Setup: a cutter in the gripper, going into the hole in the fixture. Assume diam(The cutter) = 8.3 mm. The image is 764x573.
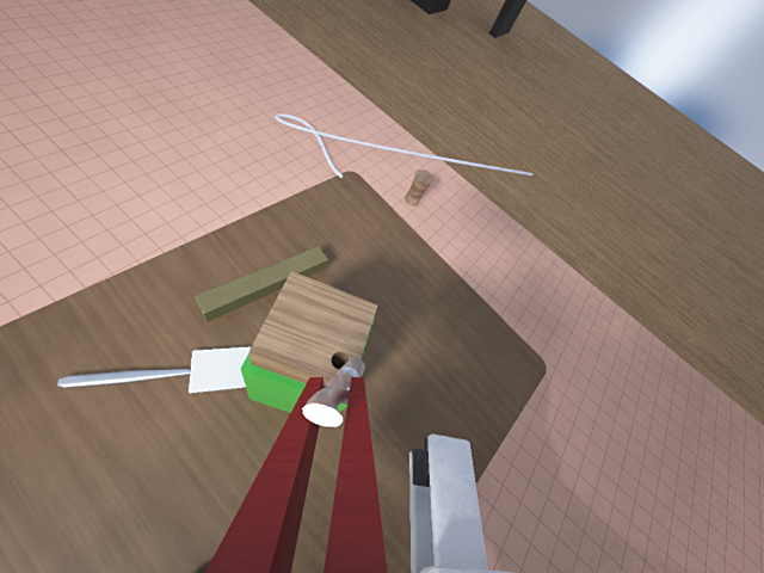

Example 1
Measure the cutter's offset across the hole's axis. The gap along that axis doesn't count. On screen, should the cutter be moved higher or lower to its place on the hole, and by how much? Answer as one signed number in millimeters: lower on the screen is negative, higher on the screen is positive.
+5 mm
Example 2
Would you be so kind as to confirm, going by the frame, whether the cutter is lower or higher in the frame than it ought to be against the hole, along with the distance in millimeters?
Lower, 5 mm
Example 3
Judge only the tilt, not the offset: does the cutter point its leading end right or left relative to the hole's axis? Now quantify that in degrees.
Right, 16 degrees
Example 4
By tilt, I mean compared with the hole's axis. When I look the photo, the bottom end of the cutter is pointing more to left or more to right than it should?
right
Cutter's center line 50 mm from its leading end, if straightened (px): (390, 327)
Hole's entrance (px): (340, 360)
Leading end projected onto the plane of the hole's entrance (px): (350, 372)
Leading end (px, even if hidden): (355, 366)
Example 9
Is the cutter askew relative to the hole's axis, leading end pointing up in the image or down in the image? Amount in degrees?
Up, 21 degrees
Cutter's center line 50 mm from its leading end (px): (342, 386)
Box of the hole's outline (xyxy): [331, 351, 348, 369]
